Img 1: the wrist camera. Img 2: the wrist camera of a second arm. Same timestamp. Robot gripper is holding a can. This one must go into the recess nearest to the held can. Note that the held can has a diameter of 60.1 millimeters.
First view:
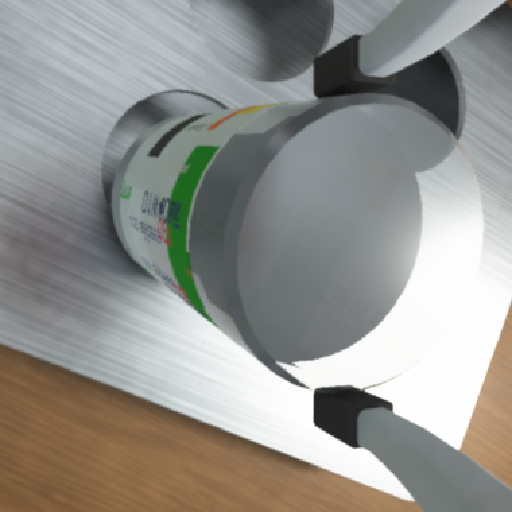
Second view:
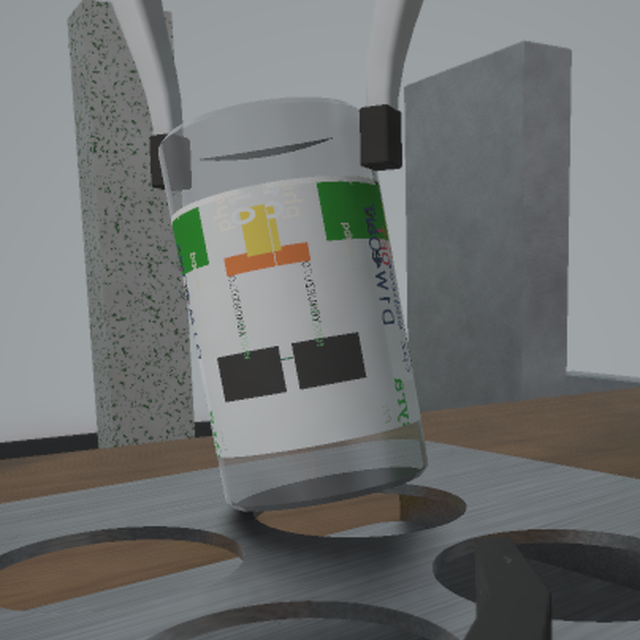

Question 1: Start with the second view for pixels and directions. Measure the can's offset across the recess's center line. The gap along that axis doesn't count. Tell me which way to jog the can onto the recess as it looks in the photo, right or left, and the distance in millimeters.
Right, 9.0 millimeters
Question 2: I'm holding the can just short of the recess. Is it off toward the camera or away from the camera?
It's off away from the camera.
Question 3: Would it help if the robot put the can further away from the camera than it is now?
No
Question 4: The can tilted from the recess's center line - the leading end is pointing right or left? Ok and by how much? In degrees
9° right
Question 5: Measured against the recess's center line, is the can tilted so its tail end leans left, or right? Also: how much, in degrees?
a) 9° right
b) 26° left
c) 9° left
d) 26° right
c
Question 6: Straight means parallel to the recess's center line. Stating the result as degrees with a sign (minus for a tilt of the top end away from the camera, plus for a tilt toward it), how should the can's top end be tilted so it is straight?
+5°
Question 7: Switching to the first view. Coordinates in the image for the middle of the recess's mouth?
[186, 175]
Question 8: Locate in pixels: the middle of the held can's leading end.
[193, 200]
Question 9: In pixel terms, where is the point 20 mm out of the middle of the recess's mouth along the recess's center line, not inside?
[205, 168]
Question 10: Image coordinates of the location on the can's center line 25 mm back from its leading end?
[219, 208]
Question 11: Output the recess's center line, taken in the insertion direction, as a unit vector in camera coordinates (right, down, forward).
[-0.35, -0.01, 0.94]
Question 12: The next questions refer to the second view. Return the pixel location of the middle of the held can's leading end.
[329, 487]
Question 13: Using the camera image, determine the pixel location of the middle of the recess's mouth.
[360, 506]
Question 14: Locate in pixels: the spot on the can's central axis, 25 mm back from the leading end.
[313, 404]
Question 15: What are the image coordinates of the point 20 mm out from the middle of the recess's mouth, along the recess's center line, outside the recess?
[358, 439]
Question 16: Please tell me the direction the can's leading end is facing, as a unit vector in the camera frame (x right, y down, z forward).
[0.18, 0.98, 0.08]
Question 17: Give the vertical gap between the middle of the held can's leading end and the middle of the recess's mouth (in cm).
0.51
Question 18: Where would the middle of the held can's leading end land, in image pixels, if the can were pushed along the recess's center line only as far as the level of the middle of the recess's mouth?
[329, 504]
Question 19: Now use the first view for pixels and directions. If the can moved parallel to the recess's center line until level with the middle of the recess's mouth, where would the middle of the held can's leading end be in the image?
[189, 201]
